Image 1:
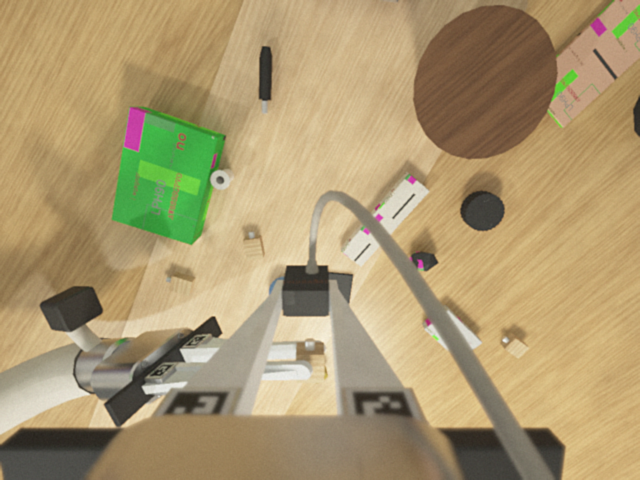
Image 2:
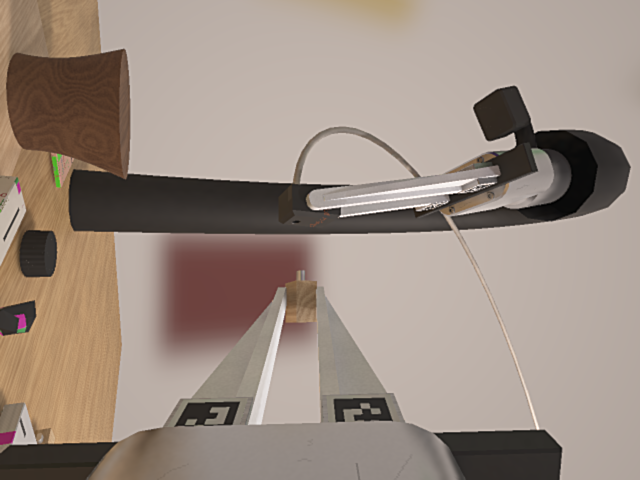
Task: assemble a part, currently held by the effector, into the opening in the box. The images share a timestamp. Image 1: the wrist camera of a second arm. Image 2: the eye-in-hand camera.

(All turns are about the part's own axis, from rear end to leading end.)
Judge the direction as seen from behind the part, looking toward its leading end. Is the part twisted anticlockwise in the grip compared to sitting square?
no

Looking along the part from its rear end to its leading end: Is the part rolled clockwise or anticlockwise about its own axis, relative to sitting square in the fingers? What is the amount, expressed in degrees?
clockwise, 23.7 degrees

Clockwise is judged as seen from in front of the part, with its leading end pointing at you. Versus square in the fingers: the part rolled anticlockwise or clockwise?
anticlockwise

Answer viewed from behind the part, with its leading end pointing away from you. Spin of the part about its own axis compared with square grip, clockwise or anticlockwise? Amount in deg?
clockwise, 23.7 degrees
